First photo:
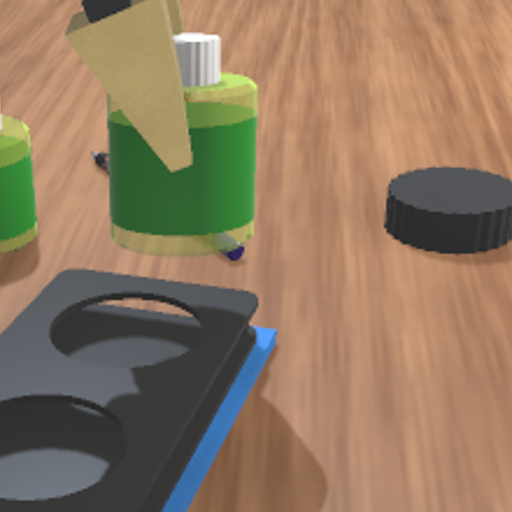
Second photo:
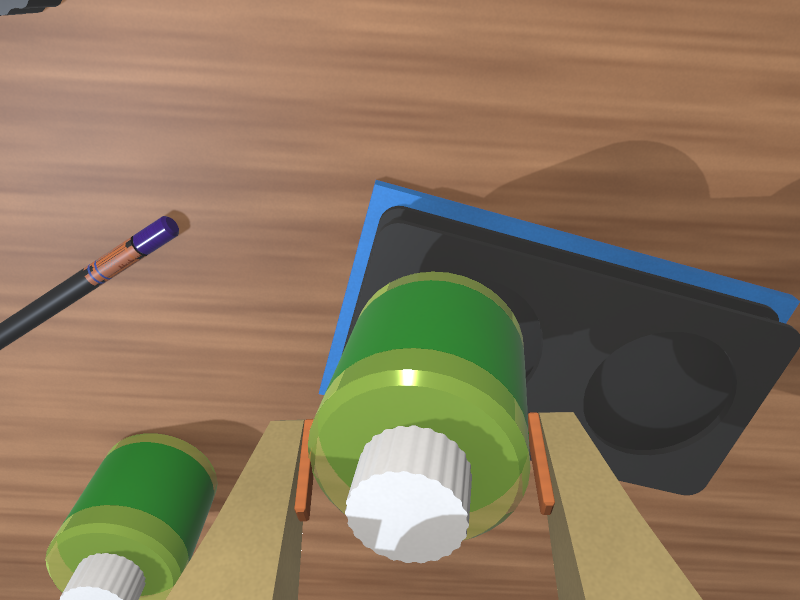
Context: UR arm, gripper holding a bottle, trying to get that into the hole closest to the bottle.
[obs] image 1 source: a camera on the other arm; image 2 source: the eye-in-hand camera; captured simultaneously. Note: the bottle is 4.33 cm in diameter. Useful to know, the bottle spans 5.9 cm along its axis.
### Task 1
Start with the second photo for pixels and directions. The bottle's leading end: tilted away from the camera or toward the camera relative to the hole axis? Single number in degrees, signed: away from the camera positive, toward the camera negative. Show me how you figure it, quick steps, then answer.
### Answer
Leading end at (438, 345)
50 mm back along its center line: (412, 483)
If it were straight, that would be at (450, 485)
The difference has a component of 4.6 px toward the camera
At about 4.08 px/mm, that's 4.6 / 4.08 = 1.1 mm
Its rear end leans asin(1.1 / 50) = 1° that way, so its leading end points away from the camera
Answer: 1
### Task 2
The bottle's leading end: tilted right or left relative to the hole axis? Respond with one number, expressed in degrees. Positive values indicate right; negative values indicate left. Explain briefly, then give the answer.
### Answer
Leading end at (438, 345)
50 mm back along its center line: (412, 483)
If it were straight, that would be at (450, 485)
The difference has a component of 37.4 px left
At about 5.38 px/mm, that's 37.4 / 5.38 = 7.0 mm
Its rear end leans asin(7.0 / 50) = 8° that way, so its leading end points right
Answer: 8
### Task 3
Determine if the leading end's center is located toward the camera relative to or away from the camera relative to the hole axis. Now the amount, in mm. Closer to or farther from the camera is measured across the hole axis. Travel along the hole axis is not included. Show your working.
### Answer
The second photo: leading end at (438, 345), hole at (464, 348)
The first photo: leading end at (181, 238), hole at (126, 327)
Let g be the gap along the axis, d the offset away from the second photo's camera, and s the offset to the right in the second photo
s ≈ -7.1 mm
In the second photo it looks -1.9 mm out along the axis: 0.53 g + 0.85 d + 0.03 s = -1.9
In the first photo it looks 26.5 mm out along the axis: 0.87 g - 0.02 d - 0.48 s = 26.5
Solving: g = 26.1 mm, d = -18.3 mm
Answer: 18.3 mm toward
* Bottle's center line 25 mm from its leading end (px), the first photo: (181, 156)
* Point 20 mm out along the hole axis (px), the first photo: (123, 269)
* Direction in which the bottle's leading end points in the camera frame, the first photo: [0.04, 0.92, 0.39]
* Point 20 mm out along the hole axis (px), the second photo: (470, 386)
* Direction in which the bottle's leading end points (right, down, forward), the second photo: [0.15, -0.45, 0.88]
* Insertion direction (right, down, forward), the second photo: [0.00, -0.45, 0.89]
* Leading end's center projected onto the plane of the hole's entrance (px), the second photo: (434, 299)
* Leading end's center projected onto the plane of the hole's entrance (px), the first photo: (182, 313)
